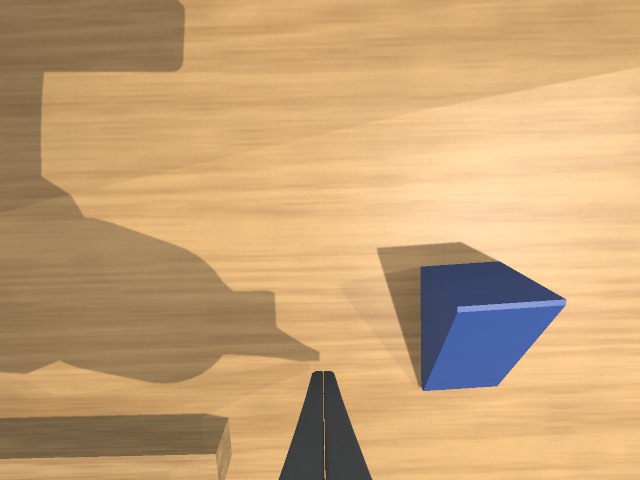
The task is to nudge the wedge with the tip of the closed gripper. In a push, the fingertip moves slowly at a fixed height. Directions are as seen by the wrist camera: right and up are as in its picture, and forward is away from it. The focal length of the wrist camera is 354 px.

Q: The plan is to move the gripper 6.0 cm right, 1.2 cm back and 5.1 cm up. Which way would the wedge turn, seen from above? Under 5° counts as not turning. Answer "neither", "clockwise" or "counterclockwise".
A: clockwise

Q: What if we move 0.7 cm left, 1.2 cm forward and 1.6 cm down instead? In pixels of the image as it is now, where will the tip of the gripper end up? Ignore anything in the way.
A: (307, 399)

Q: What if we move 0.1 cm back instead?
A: (323, 375)

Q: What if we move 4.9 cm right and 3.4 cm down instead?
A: (434, 452)
